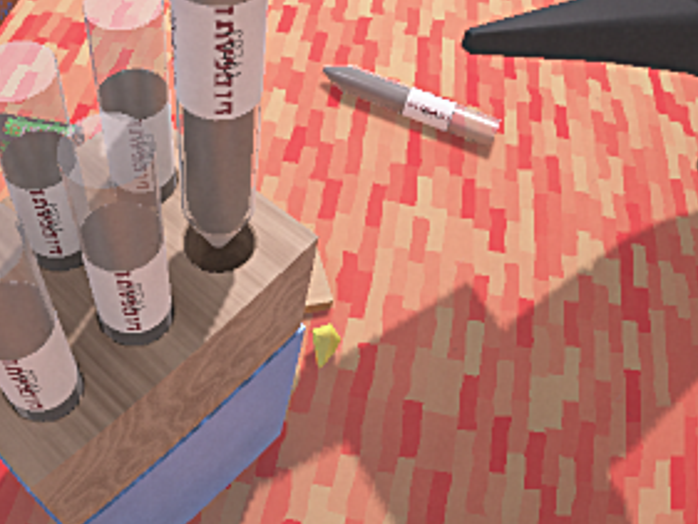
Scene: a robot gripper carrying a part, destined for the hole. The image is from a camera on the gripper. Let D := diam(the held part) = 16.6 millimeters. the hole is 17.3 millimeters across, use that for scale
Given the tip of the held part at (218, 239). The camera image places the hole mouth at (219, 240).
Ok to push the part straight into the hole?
Yes. It's lined up and straight, so slide it straight in.
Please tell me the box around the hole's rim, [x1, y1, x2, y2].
[183, 212, 254, 271]
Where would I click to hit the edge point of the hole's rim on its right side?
(254, 240)
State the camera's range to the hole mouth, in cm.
18.2 cm
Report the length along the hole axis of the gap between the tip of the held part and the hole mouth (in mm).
0
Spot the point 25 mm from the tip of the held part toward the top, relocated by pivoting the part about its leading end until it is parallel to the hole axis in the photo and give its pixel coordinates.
(218, 177)
